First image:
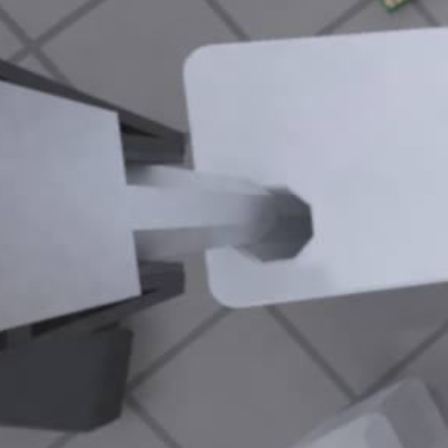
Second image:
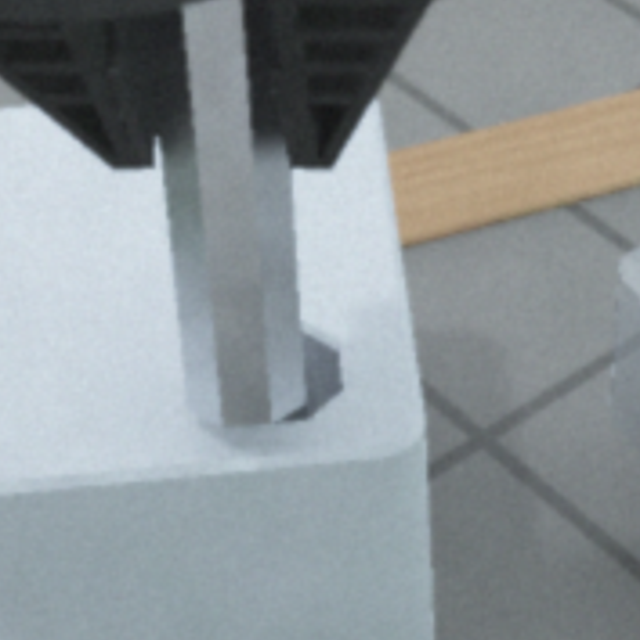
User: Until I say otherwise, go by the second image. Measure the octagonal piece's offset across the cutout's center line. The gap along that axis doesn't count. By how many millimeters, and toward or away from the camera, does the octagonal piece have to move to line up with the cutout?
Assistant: 4.2 mm away from the camera.
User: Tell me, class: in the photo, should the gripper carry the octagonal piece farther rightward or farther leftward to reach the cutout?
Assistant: It should carry it farther rightward.
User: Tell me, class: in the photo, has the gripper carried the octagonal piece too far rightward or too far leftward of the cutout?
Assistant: It has carried it too far leftward.
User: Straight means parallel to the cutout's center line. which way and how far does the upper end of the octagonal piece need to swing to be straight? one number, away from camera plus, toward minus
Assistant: -11°
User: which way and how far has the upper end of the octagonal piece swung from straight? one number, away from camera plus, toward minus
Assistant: +11°
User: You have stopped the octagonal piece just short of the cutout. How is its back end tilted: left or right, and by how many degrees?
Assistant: Right, 3°
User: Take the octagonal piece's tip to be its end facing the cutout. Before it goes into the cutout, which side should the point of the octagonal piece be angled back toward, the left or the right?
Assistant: It should be angled back toward the right.
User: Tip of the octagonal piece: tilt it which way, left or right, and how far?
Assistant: 3° to the right
